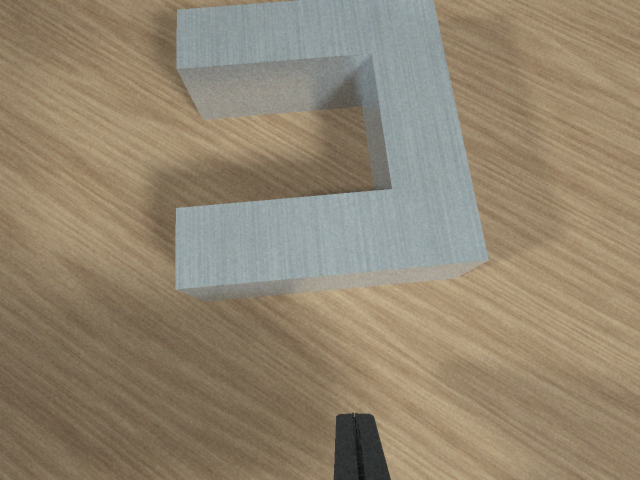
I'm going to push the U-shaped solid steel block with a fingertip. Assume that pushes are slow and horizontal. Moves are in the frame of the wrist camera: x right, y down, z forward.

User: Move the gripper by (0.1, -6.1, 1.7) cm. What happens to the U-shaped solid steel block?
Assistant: It slides along with almost no turn.
